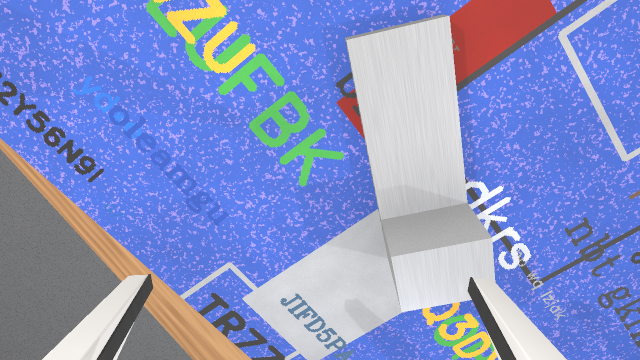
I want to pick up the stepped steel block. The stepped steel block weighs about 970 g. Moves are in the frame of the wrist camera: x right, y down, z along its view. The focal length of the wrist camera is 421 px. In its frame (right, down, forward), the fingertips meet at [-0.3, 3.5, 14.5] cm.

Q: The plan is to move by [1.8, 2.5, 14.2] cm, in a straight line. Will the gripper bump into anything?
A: Yes

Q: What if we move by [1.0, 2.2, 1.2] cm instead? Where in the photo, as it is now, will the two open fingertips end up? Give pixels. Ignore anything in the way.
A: [192, 332] and [484, 334]

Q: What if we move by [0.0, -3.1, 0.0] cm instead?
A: [152, 191] and [468, 194]

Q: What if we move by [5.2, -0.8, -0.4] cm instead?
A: [304, 258] and [628, 262]
